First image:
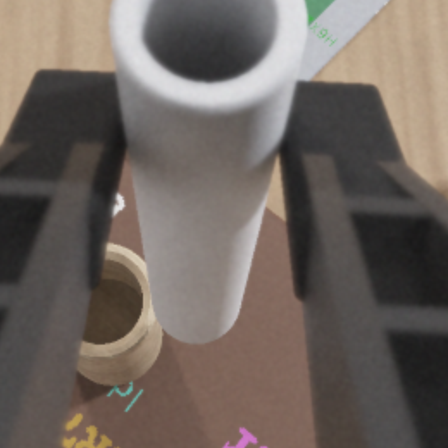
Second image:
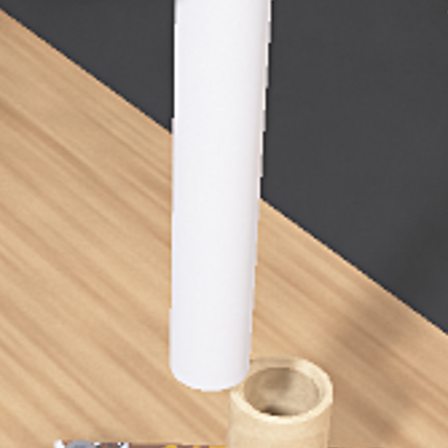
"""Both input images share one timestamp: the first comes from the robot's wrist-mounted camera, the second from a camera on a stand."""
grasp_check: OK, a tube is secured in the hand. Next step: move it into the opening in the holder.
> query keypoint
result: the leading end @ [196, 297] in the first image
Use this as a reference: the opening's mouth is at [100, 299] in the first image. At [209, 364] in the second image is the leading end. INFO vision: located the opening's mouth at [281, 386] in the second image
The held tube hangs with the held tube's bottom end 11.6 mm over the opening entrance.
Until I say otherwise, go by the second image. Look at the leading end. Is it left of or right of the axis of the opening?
Left

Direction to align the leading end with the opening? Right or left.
Right

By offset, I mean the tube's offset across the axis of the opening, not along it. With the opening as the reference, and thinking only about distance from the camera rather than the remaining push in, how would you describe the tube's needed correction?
Further from the camera

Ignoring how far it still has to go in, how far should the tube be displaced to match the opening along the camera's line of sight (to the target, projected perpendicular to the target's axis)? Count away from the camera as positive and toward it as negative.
+8.7 mm
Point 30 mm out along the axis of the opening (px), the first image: [85, 258]
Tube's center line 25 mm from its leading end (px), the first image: [197, 261]
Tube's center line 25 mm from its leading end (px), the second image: [214, 244]
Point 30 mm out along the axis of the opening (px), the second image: [292, 250]
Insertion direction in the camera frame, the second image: [-0.05, 0.74, 0.67]
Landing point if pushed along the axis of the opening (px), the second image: [208, 415]
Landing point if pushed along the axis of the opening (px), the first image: [195, 311]
